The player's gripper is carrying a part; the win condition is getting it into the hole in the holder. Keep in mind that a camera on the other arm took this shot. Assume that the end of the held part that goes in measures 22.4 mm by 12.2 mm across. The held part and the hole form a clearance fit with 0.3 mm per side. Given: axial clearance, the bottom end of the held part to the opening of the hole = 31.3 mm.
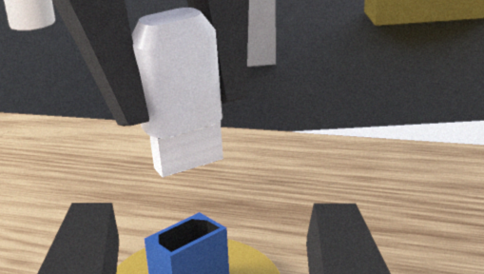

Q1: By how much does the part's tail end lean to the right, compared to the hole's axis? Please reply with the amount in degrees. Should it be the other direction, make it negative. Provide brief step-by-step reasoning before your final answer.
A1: Tip at (186, 161)
50 mm back along its center line: (170, 16)
If it were straight, that would be at (173, 14)
The difference has a component of 3.5 px to the left
At about 3.29 px/mm, that's 3.5 / 3.29 = 1.1 mm
Its tail end leans asin(1.1 / 50) = 1° that way, so its tip points to the right
Answer: -1
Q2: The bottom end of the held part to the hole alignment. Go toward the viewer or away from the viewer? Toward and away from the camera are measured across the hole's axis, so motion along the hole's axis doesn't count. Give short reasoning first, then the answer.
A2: Tip at (186, 161), hole at (185, 233)
Gap along the axis ≈ 31.3 mm
Pushed straight in, it lands at (192, 238)
Its miss has a component of 5.7 px toward the viewer
Scale that way ≈ 1.47 px/mm
Offset = 5.7 / 1.47 = 3.9 mm
Answer: Away
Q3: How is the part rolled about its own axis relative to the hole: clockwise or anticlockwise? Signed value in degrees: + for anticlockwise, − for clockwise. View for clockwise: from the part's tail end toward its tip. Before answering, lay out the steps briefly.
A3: Across its tip, its midline runs from (155, 170) to (215, 152)
Matched to the hole, that would run from (159, 173) to (211, 149)
So it's rolled about 15° clockwise
Answer: -15
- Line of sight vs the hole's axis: 58°
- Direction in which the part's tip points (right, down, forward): [0.11, 0.85, 0.52]
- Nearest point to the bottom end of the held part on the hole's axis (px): (178, 156)
